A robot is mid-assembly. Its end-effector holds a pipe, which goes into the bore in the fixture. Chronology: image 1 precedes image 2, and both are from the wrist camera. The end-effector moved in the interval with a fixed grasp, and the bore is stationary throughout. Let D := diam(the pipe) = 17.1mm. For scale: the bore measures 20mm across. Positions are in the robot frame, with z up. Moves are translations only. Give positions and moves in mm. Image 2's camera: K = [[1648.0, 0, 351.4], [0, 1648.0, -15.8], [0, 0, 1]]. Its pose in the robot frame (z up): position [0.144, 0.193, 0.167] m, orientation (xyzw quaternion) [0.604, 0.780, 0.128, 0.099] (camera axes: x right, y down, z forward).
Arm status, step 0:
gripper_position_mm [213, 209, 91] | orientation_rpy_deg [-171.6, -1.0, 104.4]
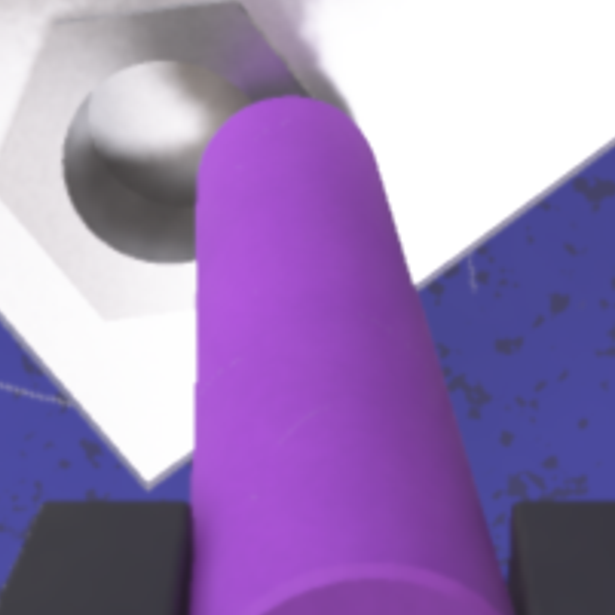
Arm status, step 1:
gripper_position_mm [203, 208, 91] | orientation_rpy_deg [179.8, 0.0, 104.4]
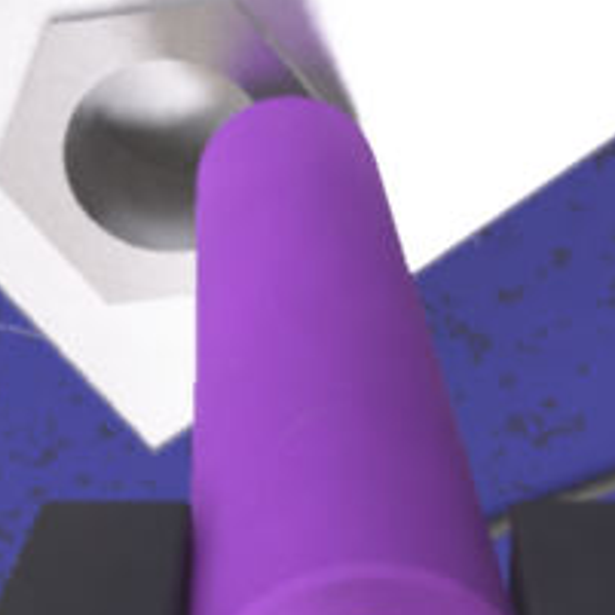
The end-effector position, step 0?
[213, 209, 91]
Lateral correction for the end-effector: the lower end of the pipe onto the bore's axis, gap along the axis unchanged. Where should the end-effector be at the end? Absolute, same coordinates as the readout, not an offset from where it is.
[205, 197, 91]
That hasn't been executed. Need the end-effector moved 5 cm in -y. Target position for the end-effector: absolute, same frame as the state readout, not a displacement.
[203, 158, 91]
